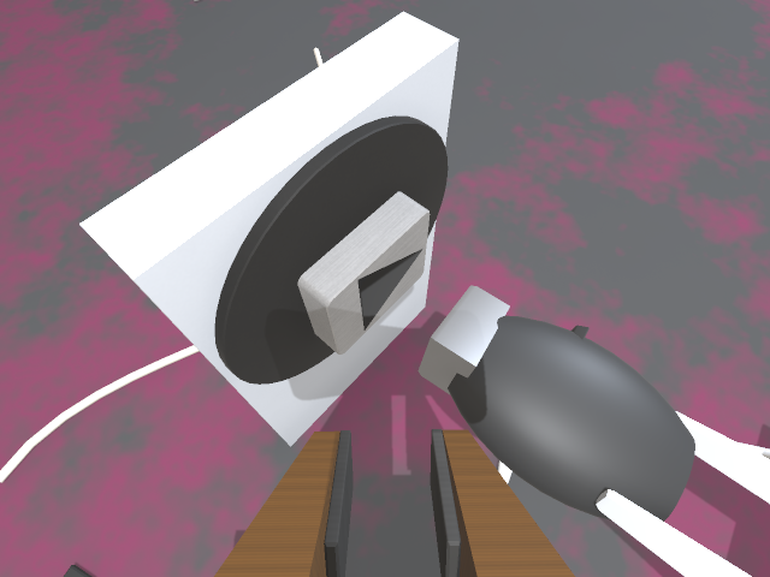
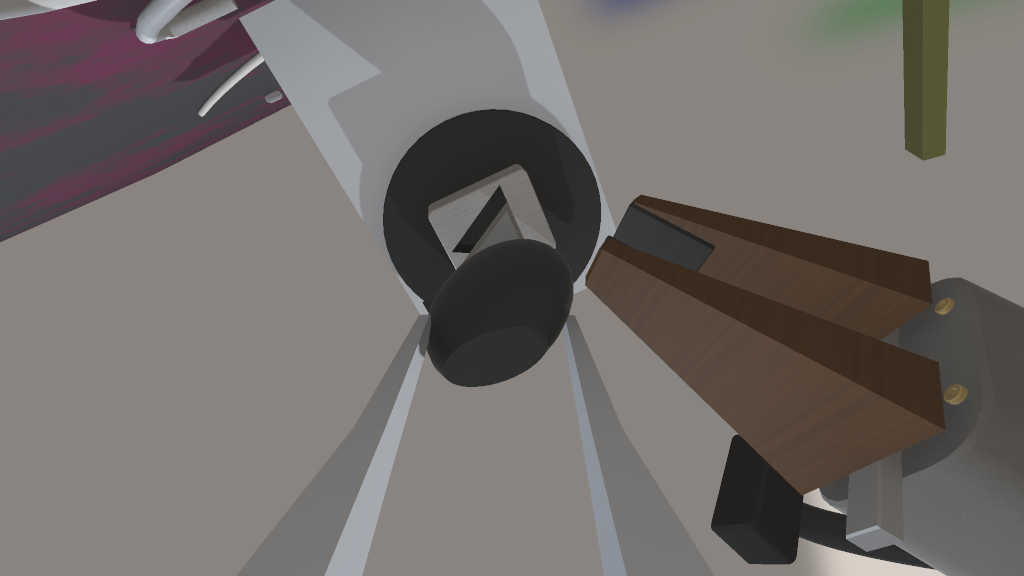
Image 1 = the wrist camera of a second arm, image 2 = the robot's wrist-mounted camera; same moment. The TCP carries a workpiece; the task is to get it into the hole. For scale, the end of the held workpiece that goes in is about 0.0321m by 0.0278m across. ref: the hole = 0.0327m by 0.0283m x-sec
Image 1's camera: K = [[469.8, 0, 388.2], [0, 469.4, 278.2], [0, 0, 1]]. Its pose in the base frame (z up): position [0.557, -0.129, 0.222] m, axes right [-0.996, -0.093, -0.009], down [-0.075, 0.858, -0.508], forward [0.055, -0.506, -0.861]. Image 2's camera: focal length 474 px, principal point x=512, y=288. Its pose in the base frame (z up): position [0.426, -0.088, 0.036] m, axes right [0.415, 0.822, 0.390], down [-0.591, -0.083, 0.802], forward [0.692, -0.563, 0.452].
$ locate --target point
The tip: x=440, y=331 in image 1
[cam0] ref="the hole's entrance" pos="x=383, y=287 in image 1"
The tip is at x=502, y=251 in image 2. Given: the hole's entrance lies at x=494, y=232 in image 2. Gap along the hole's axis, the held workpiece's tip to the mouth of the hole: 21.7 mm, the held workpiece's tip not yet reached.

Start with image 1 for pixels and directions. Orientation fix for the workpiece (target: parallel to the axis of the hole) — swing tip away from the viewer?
yes
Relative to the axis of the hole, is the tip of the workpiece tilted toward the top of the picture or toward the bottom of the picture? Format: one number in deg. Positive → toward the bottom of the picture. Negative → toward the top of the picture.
6
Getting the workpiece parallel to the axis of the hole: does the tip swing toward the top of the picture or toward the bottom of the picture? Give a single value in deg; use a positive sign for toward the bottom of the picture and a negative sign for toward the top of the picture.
-6
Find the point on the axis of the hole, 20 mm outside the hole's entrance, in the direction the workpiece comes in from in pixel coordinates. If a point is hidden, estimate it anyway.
x=435, y=327
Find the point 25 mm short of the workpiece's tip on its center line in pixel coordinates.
x=518, y=380
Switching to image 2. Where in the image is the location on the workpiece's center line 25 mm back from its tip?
x=500, y=279
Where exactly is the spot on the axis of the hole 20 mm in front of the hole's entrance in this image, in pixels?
x=501, y=249
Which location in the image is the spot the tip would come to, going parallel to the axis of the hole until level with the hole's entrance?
x=494, y=232
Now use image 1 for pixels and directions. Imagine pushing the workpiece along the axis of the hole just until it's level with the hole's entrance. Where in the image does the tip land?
x=383, y=286
